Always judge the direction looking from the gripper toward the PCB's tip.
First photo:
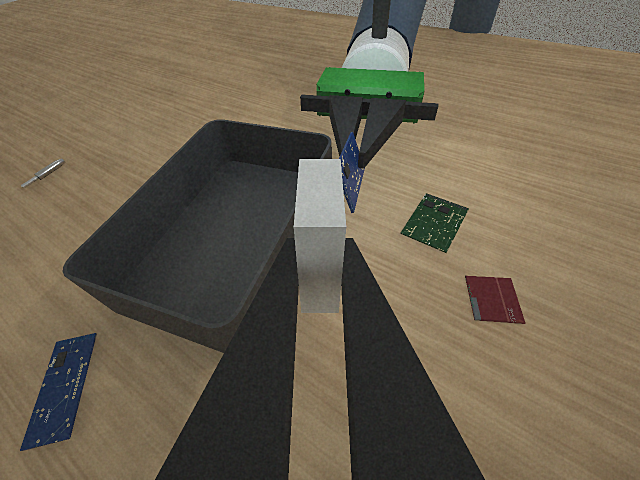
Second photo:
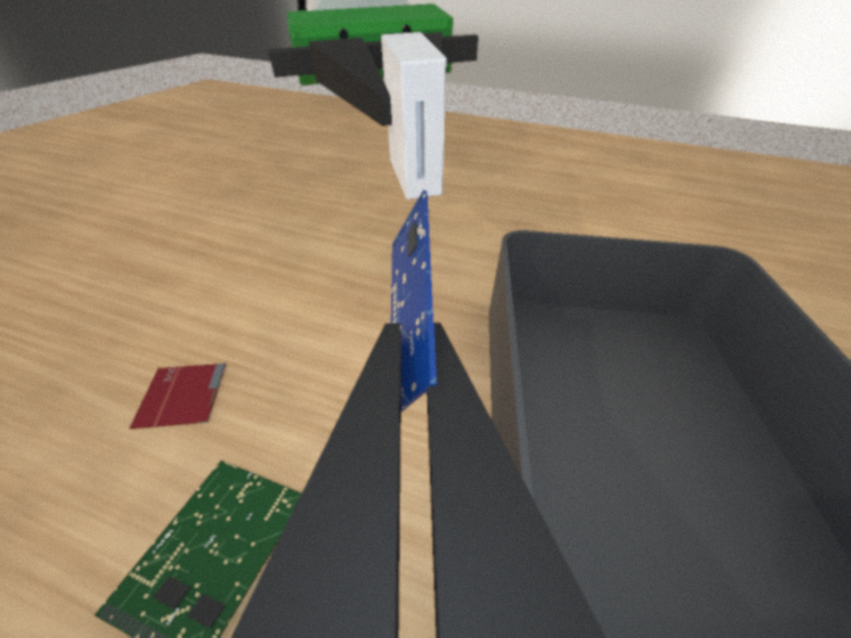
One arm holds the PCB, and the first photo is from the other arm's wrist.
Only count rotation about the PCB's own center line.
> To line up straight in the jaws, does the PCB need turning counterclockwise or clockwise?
Counterclockwise
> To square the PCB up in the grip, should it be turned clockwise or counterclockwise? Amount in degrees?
24 deg counterclockwise
